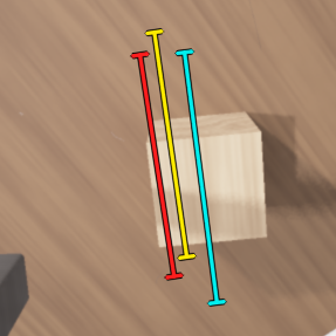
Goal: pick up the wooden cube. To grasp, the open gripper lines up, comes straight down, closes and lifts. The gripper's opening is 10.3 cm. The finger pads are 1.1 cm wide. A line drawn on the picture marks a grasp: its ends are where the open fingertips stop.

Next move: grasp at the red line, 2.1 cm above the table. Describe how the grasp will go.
It's held firmly, and lifts cleanly.
